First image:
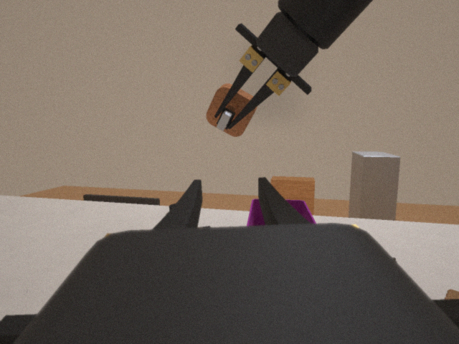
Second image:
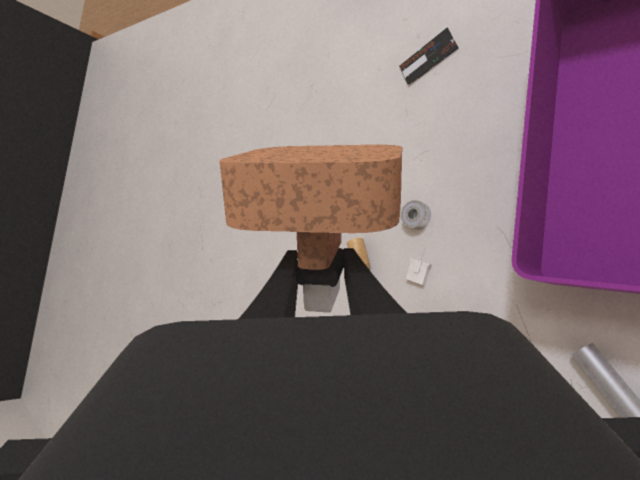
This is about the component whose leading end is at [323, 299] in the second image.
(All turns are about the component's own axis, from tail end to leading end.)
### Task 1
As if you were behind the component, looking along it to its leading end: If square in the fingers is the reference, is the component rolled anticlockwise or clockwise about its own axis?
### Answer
clockwise
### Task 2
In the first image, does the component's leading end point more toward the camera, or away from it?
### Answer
toward
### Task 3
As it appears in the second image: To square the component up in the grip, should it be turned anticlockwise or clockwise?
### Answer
anticlockwise
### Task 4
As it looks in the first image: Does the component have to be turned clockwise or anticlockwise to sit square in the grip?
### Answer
clockwise
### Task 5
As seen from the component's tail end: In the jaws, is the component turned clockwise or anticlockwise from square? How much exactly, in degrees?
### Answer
12 degrees clockwise
